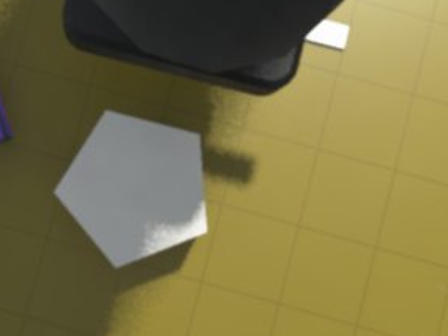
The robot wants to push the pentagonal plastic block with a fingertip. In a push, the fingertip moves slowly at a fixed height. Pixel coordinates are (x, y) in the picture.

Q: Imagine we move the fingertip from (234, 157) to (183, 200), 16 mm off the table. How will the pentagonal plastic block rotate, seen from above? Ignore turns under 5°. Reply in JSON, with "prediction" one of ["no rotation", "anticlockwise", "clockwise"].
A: {"prediction": "clockwise"}
